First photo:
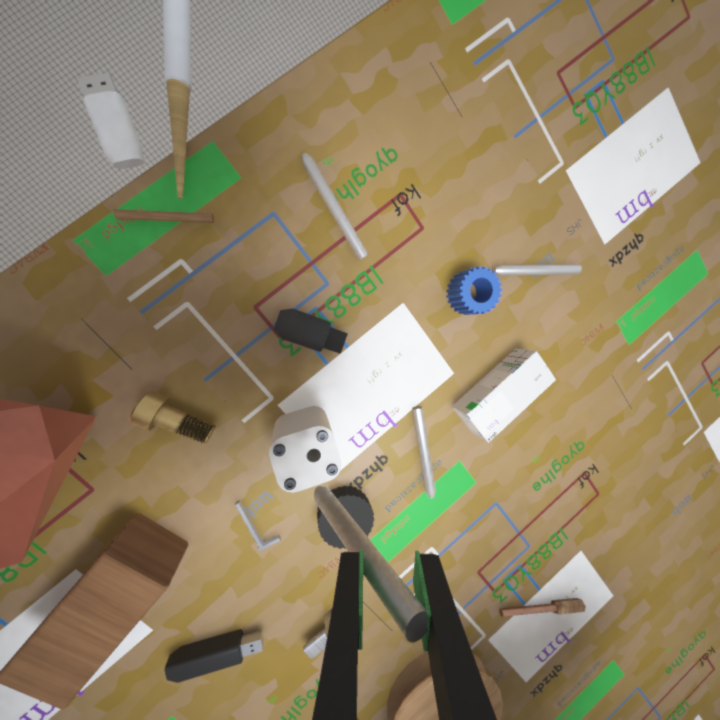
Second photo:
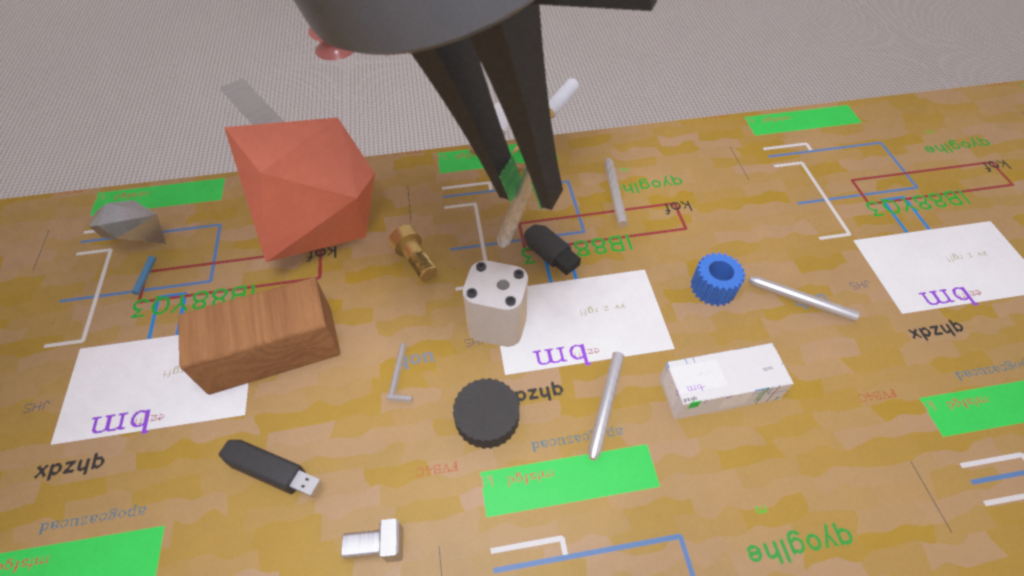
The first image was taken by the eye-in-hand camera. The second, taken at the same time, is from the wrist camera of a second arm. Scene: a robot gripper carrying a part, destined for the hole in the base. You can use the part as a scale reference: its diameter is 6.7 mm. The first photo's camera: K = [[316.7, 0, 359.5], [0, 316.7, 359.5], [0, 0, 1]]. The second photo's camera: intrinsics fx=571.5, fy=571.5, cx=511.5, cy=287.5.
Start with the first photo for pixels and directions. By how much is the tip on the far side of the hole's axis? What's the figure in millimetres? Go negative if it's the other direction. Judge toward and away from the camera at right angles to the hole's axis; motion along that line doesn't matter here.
0.0
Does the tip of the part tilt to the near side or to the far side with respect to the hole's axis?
Near side
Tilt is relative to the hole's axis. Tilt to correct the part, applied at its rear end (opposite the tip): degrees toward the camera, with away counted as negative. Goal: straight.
2°
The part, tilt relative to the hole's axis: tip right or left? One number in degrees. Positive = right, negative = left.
-16
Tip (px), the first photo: x=318, y=490
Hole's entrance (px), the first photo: x=313, y=455
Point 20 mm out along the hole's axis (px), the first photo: x=316, y=474
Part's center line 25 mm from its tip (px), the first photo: x=345, y=526
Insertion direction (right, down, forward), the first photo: [-0.20, -0.11, 0.97]
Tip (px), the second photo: x=501, y=244
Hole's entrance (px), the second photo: x=503, y=284
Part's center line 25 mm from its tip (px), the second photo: x=513, y=216
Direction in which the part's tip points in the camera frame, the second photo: [-0.23, 0.45, 0.86]
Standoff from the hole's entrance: 33.5 mm
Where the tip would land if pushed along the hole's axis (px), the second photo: x=503, y=284
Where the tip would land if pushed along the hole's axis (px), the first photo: x=313, y=455
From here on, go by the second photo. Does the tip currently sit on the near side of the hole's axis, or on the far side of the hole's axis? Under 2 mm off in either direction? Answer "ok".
ok
